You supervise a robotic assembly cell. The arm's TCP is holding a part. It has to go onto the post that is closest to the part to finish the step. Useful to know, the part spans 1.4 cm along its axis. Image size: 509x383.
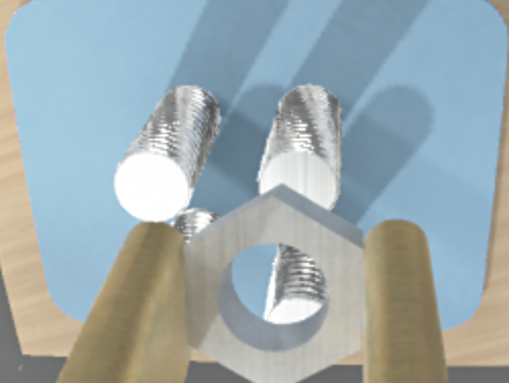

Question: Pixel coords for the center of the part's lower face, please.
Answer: (282, 274)
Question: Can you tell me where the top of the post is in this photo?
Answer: (297, 188)
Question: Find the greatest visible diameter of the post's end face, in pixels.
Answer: 76 px
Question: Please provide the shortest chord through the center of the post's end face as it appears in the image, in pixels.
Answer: 68 px
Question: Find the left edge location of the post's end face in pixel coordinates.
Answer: (260, 182)
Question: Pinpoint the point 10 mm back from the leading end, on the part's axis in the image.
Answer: (275, 291)
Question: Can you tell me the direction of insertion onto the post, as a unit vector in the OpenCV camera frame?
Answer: [0.00, -0.53, 0.85]
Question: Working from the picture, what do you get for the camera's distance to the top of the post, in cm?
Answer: 15.4 cm
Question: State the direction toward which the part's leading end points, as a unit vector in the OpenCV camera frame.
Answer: [0.00, -0.26, 0.97]
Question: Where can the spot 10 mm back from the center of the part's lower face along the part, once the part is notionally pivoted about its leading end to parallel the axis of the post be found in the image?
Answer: (276, 309)
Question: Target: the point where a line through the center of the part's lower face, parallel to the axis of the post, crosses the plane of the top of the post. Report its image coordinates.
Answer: (295, 192)
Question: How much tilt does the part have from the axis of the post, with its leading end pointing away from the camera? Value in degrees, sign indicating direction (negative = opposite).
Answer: 17
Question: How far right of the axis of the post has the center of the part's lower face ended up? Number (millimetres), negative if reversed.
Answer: 0
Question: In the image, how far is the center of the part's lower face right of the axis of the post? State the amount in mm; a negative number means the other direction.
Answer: 0
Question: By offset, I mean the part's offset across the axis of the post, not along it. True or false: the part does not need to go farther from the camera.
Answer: True
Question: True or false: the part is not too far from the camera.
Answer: False
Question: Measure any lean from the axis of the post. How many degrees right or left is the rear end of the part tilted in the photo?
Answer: 3° left.
